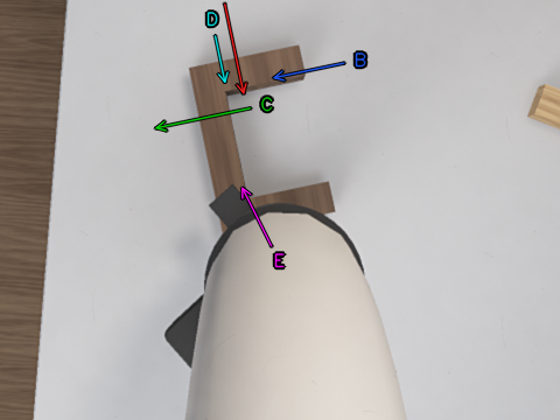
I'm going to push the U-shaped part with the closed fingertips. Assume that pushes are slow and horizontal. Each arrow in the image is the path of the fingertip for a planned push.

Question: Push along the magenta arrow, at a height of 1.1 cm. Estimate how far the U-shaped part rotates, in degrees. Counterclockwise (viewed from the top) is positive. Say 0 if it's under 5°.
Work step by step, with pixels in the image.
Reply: The push goes from (271, 246) to (242, 188).
In the image, it goes mostly up.
The center of mass is at (248, 143).
The push's line passes left of the center of mass.
Pushing up, left of the center of mass, turns it clockwise.
Answer: -8
